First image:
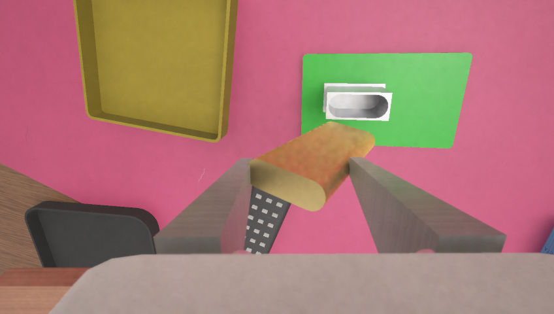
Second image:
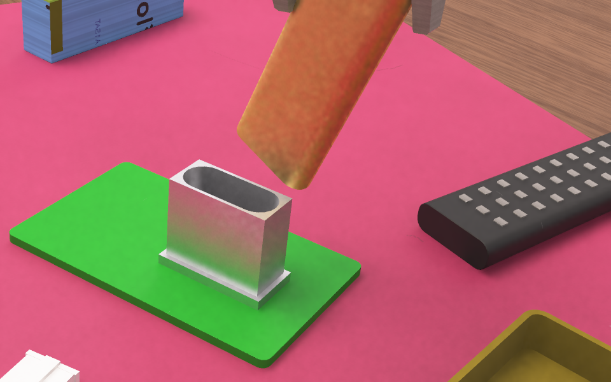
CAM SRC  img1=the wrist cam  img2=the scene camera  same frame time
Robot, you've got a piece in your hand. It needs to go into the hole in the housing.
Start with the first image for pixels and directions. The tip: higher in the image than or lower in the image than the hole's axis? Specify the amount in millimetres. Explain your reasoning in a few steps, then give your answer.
Tip at [347, 135], hole at [357, 106]
Gap along the axis ≈ 8.3 mm
Pushed straight in, it lands at [346, 132]
Its miss has a component of 26.3 px down in the image
Scale that way ≈ 1.47 px/mm
Offset = 26.3 / 1.47 = 17.9 mm
Answer: lower, 17.9 mm

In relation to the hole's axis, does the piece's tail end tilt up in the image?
yes

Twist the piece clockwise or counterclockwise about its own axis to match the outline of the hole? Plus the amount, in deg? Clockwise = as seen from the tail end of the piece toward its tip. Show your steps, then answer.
Across its tip, its midline runs from [322, 128] to [374, 143]
Matched to the hole, that would run from [322, 132] to [375, 139]
So it's rolled about 10° clockwise
Answer: counterclockwise, 10 deg

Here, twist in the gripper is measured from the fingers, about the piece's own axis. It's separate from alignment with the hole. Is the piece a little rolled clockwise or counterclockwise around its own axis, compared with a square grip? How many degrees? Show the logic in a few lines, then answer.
Across its tip, its midline runs from [322, 128] to [374, 143]
Square in the fingers, that would run from [322, 133] to [375, 138]
So it's rolled about 11° clockwise
Answer: clockwise, 11 deg

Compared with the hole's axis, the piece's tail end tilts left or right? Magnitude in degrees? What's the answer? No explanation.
left, 20 deg
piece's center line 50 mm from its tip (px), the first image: [320, 156]
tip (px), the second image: [273, 154]
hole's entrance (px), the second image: [230, 188]
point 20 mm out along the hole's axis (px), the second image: [234, 139]
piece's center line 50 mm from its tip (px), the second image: [326, 52]
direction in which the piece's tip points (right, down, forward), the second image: [-0.37, 0.65, 0.66]
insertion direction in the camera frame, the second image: [-0.11, 0.84, 0.53]
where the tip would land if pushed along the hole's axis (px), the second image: [271, 174]

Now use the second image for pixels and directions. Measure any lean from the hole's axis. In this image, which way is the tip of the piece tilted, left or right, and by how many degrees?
Left, 16 degrees
